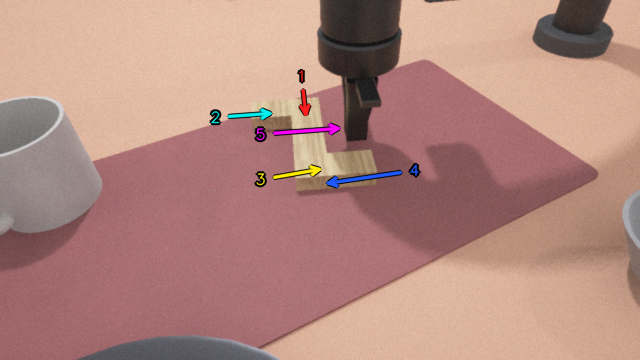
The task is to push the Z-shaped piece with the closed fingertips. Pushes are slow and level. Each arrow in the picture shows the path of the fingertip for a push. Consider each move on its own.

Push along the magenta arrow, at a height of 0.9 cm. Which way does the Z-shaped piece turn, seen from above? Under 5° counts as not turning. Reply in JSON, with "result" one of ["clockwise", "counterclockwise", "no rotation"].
{"result": "clockwise"}

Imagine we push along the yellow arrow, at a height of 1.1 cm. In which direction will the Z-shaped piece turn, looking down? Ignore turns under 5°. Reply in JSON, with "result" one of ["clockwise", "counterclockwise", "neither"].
{"result": "counterclockwise"}
